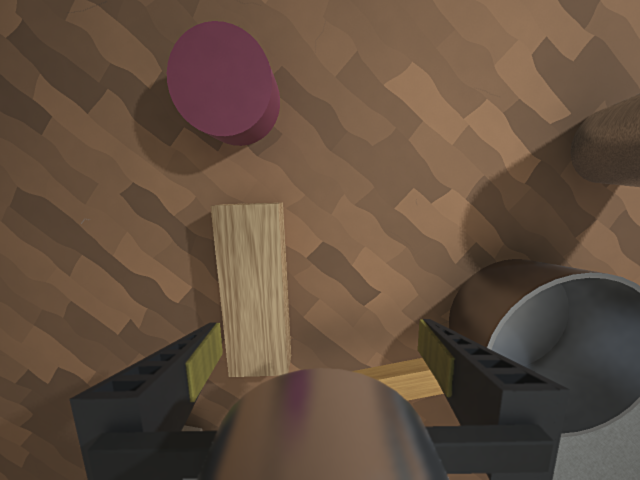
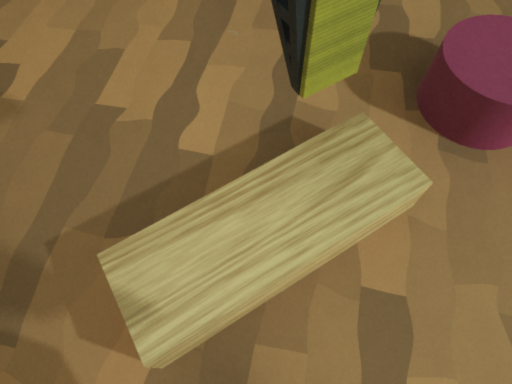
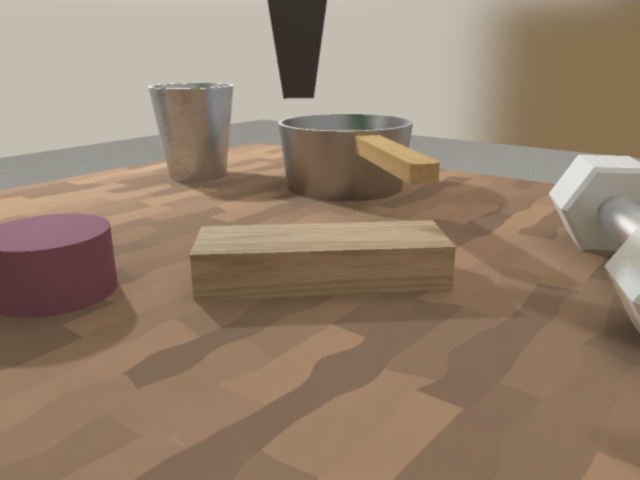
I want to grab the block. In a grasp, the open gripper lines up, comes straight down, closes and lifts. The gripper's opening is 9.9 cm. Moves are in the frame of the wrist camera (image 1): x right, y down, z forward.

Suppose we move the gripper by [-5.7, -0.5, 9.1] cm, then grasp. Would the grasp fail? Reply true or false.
false

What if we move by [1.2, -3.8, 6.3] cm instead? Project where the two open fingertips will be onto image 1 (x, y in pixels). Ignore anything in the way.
[269, 254] and [401, 252]

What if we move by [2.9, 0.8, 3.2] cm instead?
[287, 331] and [444, 328]

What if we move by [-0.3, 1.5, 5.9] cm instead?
[248, 327] and [383, 325]

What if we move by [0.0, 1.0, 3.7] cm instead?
[243, 331] and [396, 328]
